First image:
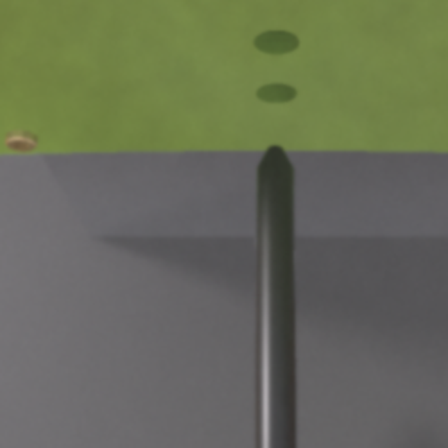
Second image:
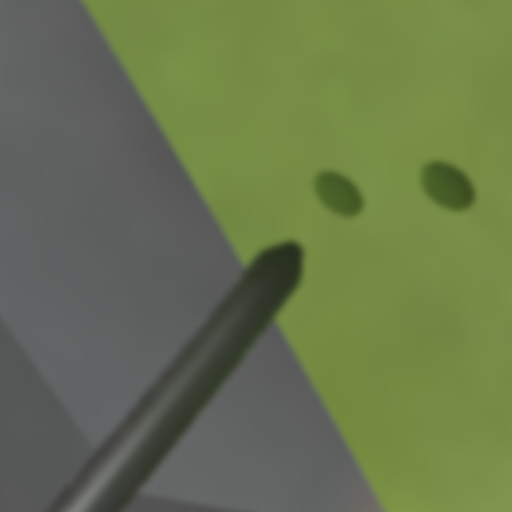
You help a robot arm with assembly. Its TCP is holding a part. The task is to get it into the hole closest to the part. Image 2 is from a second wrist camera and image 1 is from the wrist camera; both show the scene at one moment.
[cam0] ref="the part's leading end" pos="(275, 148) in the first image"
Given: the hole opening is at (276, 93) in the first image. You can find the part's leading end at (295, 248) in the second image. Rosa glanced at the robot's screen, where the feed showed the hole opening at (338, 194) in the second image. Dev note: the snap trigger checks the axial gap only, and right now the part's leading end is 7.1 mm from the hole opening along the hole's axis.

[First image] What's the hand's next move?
It's lined up and straight, so push it straight in.
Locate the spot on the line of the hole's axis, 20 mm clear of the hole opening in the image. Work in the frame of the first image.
(276, 259)
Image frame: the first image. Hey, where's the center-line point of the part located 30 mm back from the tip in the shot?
(275, 419)
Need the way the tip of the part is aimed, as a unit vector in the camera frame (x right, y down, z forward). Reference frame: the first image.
[0.00, -0.95, 0.30]
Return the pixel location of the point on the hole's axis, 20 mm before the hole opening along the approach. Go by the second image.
(206, 362)
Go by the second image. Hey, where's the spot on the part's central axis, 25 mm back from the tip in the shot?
(110, 479)
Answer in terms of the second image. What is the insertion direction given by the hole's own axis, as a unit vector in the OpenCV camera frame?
[0.63, -0.64, 0.44]
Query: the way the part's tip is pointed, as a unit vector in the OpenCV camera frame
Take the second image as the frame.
[0.63, -0.64, 0.44]
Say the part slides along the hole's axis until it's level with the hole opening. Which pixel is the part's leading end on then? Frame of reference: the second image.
(337, 192)
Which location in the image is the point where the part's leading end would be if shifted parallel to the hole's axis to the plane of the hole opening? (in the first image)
(275, 93)
